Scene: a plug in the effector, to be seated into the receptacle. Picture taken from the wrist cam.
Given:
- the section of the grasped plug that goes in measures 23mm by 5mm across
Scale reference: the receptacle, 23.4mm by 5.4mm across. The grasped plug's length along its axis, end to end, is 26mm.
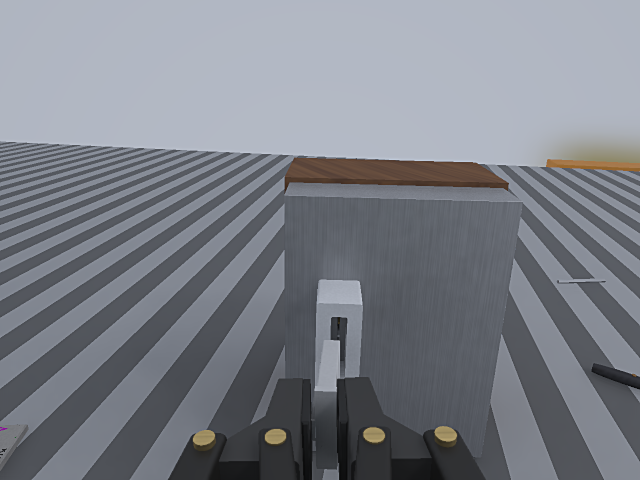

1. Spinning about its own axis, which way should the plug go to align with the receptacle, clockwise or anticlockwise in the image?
It should go clockwise.
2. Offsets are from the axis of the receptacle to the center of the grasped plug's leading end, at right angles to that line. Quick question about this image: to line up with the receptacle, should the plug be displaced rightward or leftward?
It should be displaced rightward.
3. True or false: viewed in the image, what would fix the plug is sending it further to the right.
True
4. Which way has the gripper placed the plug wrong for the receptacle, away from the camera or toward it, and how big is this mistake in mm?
Toward the camera, 0.7 mm.
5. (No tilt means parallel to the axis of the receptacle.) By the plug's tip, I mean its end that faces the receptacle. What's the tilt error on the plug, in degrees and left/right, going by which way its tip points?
3.1° right
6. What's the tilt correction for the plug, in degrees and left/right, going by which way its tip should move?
3.1° left
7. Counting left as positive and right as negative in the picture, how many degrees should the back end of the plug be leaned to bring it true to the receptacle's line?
-3.1°
